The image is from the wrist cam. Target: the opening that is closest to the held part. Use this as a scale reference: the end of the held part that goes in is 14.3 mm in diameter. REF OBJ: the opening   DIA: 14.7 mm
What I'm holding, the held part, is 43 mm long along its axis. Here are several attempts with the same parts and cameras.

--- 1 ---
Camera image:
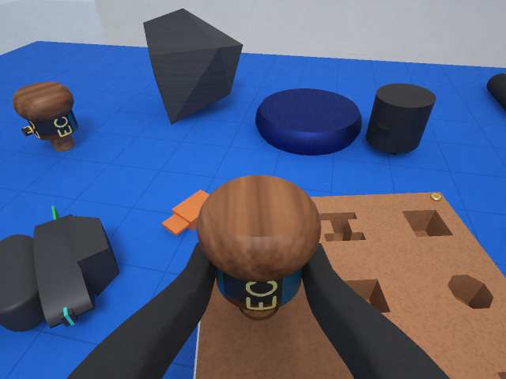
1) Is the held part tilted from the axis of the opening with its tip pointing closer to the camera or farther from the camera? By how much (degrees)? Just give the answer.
closer, 4 deg
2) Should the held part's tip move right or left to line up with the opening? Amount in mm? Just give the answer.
right, 0.1 mm
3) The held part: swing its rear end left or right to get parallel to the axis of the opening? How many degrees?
0 deg
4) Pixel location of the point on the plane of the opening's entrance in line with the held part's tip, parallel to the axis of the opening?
(258, 300)

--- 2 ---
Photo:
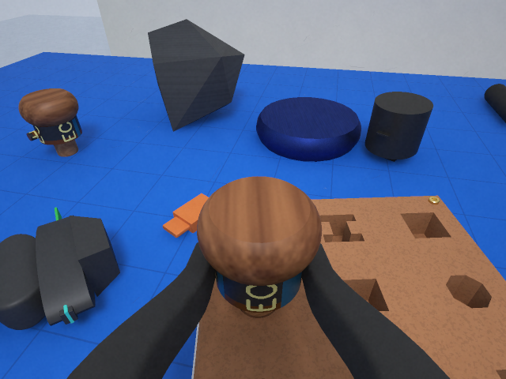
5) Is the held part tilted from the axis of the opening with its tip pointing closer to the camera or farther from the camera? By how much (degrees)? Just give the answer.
0 deg
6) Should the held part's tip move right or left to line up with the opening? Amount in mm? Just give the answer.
left, 0.1 mm
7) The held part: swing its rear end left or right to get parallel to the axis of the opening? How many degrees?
0 deg
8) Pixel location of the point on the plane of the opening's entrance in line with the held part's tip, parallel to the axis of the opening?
(258, 299)

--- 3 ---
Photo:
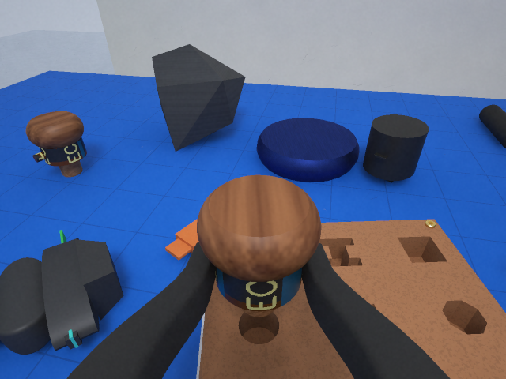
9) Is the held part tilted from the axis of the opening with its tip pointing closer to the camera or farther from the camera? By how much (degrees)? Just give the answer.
0 deg
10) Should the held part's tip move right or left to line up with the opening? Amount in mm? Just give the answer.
right, 0.1 mm
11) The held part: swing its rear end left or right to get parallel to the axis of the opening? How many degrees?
0 deg
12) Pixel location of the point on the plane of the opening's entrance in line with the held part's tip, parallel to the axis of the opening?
(258, 317)

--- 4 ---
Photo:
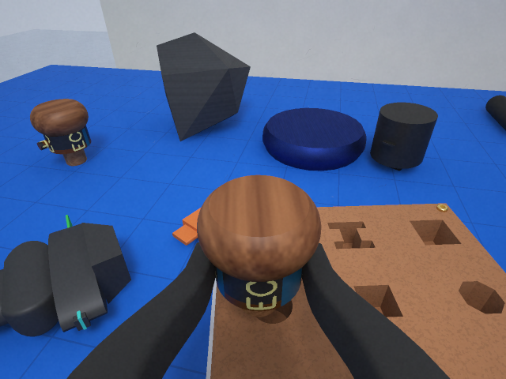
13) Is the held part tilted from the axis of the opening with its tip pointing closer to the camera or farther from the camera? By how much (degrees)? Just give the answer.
0 deg
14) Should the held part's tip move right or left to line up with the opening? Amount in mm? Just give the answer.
right, 4.6 mm
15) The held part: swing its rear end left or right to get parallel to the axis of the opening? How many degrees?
0 deg
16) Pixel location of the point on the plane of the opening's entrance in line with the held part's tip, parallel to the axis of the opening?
(258, 304)

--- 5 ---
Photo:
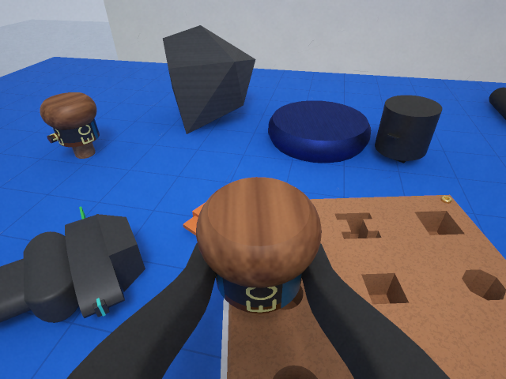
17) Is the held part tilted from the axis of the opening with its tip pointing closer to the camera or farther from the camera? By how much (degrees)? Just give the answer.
farther, 2 deg
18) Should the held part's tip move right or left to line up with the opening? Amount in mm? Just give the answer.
right, 8.7 mm
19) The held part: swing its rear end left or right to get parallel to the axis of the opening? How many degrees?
0 deg
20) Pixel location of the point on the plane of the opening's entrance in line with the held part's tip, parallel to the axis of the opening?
(258, 303)

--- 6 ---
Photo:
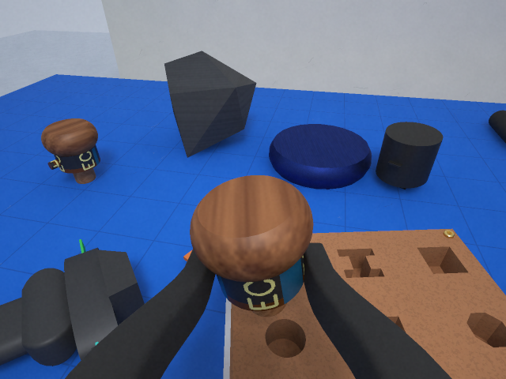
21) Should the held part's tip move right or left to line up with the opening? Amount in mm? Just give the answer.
right, 7.1 mm
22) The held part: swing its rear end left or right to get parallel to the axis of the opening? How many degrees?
right, 9 deg
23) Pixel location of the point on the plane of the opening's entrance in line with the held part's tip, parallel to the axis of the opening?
(266, 324)
